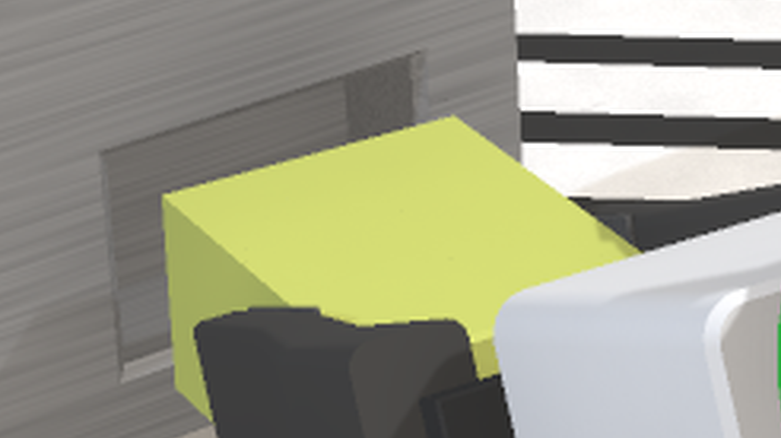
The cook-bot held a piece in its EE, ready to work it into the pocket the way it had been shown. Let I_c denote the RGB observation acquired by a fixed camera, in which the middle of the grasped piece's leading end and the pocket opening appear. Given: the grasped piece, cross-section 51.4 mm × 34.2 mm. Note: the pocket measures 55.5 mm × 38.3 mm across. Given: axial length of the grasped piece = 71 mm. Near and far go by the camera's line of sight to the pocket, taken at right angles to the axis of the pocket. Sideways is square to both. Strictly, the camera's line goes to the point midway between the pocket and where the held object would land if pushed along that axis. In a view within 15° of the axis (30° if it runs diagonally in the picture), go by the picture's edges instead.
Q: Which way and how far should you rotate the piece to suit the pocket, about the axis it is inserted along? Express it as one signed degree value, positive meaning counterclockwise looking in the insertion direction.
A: +2°
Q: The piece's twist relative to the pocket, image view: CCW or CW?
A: CW
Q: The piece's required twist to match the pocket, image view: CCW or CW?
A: CCW
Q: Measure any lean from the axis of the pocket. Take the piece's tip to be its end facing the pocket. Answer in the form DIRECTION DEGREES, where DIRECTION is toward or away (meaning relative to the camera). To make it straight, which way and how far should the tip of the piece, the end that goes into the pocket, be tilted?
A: toward 3
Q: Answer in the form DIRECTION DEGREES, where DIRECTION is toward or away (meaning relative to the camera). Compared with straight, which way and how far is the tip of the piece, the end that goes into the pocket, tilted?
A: away 3
